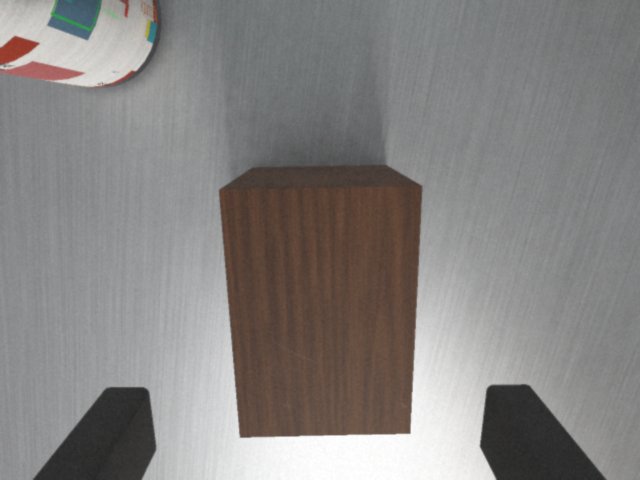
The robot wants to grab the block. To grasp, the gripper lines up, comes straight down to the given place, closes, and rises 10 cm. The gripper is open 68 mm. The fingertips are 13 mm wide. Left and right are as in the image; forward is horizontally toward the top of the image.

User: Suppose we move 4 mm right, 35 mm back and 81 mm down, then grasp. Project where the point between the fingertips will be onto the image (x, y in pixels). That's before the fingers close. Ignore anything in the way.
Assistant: (328, 357)

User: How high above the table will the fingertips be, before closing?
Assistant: 20 mm

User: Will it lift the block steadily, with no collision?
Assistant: Yes.

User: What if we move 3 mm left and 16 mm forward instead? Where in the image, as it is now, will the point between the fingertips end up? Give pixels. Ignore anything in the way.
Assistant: (301, 348)

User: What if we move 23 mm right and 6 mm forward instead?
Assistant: (429, 392)

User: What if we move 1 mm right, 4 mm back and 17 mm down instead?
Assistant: (320, 387)

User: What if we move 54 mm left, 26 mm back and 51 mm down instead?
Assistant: (161, 382)

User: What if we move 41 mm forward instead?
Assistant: (318, 224)

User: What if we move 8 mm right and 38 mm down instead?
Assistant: (343, 330)

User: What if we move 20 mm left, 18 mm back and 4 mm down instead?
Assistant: (231, 473)

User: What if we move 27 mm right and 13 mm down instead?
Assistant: (432, 379)
